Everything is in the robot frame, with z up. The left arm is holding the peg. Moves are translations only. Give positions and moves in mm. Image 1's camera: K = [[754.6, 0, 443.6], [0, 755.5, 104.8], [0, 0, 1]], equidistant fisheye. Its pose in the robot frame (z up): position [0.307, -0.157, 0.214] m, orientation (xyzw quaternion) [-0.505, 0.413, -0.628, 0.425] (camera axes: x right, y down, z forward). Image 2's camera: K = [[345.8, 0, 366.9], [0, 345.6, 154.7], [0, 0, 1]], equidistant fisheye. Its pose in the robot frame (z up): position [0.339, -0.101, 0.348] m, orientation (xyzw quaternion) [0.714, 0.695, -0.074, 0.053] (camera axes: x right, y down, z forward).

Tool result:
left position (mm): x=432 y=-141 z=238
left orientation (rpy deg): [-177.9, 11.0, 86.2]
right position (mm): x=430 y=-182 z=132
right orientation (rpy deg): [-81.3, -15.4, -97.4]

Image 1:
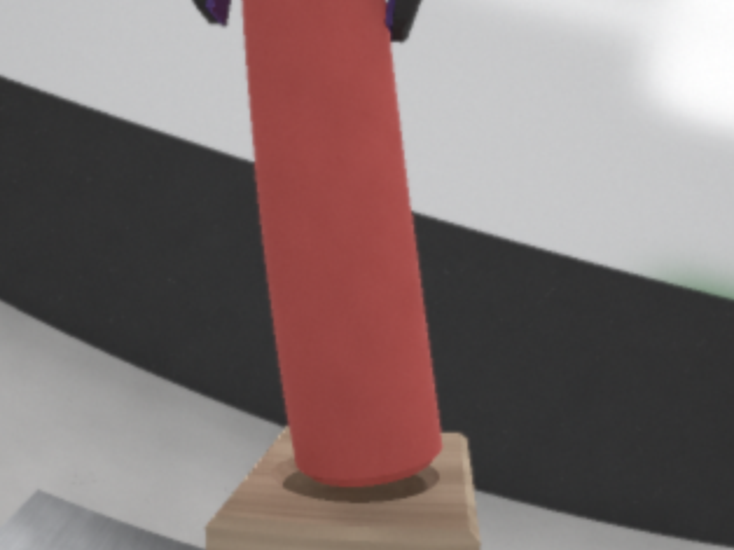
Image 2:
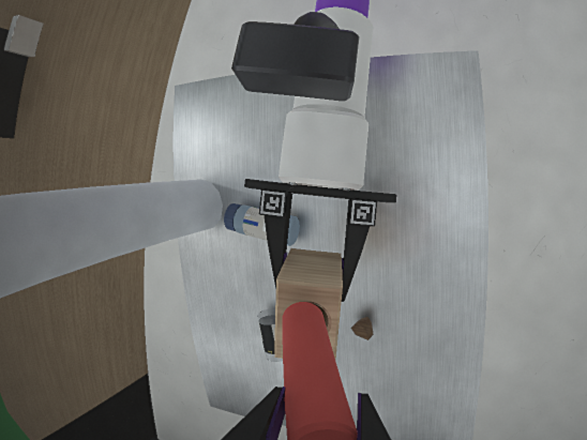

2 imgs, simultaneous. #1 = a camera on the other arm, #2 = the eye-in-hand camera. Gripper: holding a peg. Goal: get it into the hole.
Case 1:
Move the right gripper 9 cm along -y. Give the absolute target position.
x=430 y=-272 z=132
